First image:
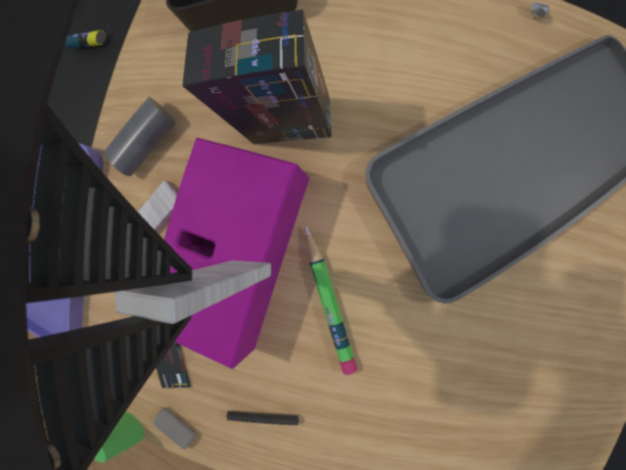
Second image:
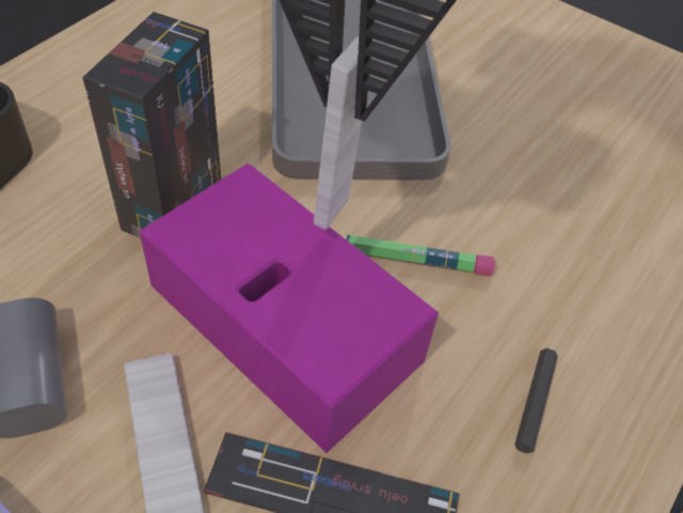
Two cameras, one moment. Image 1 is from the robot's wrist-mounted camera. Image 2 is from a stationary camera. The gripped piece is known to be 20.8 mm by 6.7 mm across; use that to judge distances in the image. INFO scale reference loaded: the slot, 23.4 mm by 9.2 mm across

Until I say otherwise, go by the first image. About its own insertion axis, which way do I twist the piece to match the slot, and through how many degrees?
Clockwise, through 16 degrees.

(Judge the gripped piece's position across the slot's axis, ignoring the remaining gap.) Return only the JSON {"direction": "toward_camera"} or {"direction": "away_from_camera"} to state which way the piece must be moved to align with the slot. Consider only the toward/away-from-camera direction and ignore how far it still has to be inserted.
{"direction": "away_from_camera"}

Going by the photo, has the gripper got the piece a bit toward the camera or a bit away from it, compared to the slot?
A bit toward the camera, 35.8 mm.

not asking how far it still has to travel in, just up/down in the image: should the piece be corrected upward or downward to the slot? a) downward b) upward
b

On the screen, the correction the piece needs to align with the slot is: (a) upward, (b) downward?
(a) upward

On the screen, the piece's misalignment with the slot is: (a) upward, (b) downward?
(b) downward

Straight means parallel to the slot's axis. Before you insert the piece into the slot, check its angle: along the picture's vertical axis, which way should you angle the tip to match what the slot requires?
Down
